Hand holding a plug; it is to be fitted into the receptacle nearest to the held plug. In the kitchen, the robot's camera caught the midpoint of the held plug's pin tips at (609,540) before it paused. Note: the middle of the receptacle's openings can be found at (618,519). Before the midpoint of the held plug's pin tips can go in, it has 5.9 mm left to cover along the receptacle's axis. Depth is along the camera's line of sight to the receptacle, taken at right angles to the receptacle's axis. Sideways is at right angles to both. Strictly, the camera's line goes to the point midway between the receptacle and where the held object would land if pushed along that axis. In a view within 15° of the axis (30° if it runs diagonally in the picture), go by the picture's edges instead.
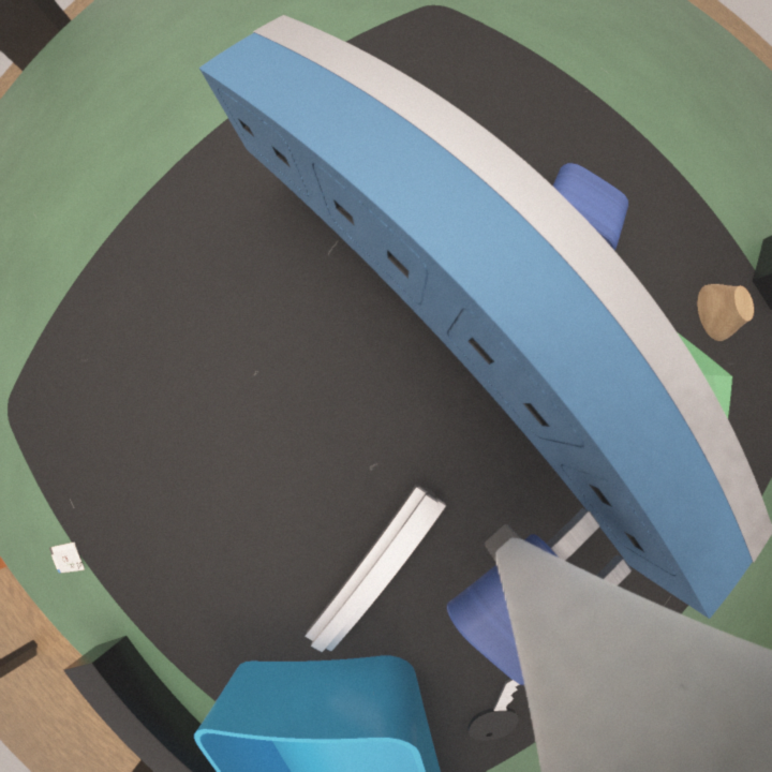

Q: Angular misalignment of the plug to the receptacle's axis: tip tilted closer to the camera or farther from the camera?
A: farther
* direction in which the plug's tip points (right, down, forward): [0.76, -0.65, 0.04]
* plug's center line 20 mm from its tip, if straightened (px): (559,588)
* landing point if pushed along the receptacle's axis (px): (623,525)
